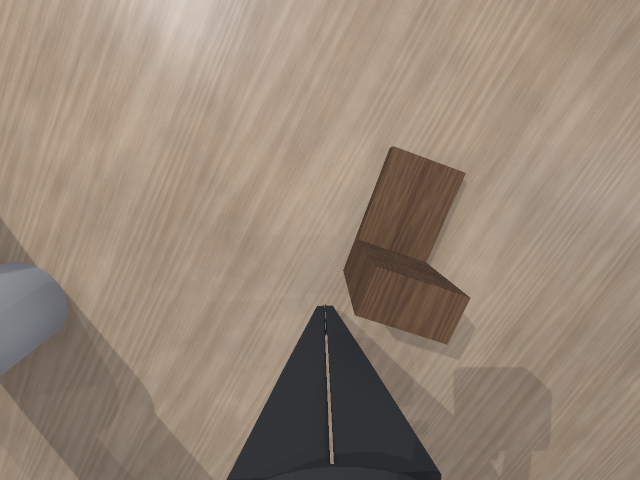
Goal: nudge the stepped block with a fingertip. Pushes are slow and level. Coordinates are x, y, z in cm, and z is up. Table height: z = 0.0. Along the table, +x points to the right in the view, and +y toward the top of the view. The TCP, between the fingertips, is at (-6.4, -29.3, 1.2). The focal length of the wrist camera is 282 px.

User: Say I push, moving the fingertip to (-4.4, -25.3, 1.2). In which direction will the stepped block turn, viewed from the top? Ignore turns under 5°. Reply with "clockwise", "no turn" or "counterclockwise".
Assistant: clockwise
